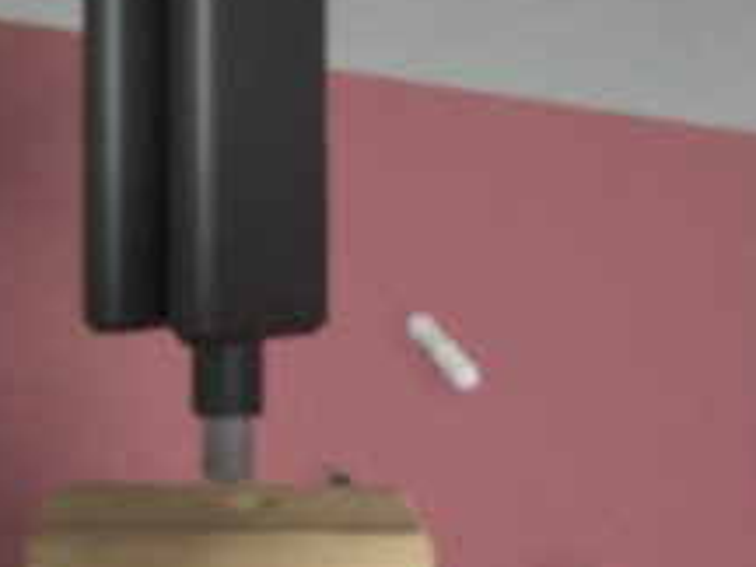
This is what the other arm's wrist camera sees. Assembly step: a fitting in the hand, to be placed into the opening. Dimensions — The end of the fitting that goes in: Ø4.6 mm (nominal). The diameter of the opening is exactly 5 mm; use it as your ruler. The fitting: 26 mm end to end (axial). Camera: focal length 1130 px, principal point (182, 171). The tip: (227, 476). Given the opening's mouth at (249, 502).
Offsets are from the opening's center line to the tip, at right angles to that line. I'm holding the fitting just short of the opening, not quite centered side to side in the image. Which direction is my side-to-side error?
Leftward.
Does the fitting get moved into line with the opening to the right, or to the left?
right
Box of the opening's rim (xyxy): [221, 494, 278, 509]
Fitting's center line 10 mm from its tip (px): (227, 363)
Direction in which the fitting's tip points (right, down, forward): [0.00, 1.00, -0.03]
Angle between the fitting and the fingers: 0.0°
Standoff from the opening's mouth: 2.0 mm
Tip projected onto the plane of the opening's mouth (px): (227, 499)
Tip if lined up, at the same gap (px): (249, 478)
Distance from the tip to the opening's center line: 2.1 mm
